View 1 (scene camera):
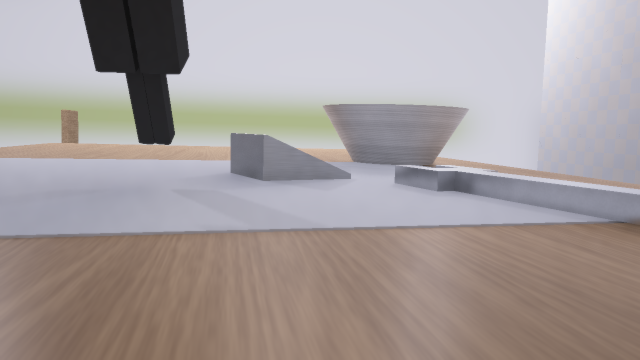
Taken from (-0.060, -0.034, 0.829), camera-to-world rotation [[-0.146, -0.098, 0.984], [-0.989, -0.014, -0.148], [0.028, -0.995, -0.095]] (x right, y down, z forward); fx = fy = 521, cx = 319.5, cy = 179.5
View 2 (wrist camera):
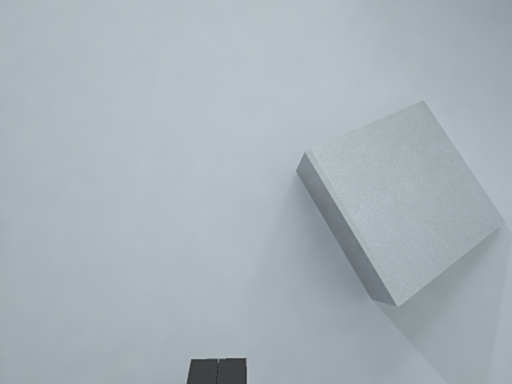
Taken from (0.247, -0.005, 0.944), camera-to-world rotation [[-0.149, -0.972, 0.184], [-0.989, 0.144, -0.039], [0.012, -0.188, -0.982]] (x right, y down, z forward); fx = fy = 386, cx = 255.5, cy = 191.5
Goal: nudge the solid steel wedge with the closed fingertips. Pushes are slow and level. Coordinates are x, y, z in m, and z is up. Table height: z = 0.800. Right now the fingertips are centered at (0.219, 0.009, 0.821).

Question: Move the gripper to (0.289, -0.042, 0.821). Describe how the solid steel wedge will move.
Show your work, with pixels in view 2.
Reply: The push goes from (219, 366) to (342, 124).
In view 2, it goes mostly up.
The center of mass is at (388, 202). Projected to the push's height, it's at (401, 196).
The push's line passes left of the center of mass.
Pushing up, left of the center of mass, turns it clockwise.
Answer: It slides, and turns clockwise by about 35° (seen from above).
